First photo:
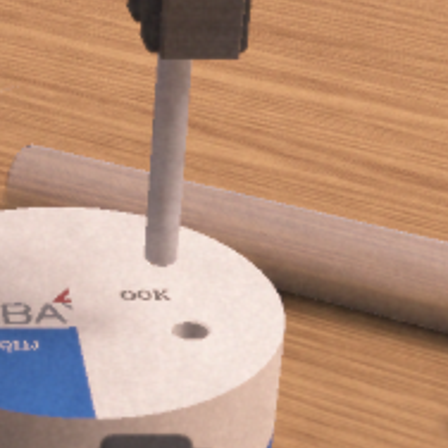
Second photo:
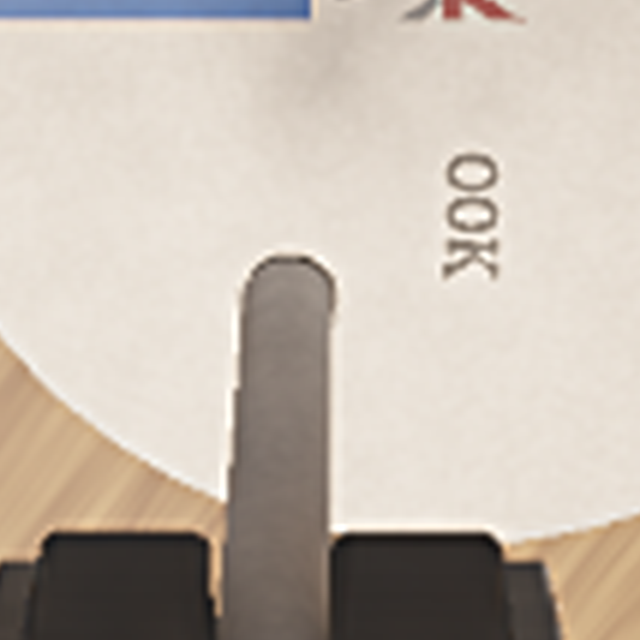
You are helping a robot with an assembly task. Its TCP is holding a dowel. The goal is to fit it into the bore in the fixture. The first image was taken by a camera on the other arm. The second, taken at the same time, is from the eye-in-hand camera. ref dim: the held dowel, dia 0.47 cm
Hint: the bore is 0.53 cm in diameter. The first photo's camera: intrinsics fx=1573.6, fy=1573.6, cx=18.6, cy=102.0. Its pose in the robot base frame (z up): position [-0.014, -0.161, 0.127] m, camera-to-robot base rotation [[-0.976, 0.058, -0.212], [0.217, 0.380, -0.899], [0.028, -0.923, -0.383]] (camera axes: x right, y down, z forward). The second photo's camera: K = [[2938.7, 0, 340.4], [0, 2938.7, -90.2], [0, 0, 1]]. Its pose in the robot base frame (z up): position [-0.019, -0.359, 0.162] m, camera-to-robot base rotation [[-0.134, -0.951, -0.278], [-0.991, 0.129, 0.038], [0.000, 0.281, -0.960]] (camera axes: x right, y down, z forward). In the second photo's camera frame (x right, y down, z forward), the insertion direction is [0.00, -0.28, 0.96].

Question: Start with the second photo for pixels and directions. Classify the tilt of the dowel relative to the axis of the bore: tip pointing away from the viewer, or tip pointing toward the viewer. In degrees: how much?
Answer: 0.0°

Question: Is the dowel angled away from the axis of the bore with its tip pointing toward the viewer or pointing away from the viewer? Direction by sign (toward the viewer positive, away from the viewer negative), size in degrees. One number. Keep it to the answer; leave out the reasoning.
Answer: 0.0

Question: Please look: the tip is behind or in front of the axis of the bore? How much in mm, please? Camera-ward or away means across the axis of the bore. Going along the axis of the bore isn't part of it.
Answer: in front, 5 mm

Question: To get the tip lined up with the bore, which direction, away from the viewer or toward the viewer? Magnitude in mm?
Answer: away, 5 mm
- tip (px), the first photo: [160, 260]
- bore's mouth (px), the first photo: [190, 329]
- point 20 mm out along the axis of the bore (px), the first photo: [200, 204]
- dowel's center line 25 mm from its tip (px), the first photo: [172, 96]
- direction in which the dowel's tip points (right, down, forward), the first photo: [-0.03, 0.92, 0.38]
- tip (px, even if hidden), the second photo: [287, 297]
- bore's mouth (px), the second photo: [290, 299]
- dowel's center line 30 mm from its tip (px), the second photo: [274, 590]
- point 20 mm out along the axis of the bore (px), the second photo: [283, 465]
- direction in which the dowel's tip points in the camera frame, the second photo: [0.00, -0.28, 0.96]
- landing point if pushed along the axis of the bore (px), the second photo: [290, 214]
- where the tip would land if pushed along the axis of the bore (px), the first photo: [155, 329]

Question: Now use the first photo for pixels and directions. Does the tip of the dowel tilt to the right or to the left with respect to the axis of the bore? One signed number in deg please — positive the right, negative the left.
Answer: 0.0
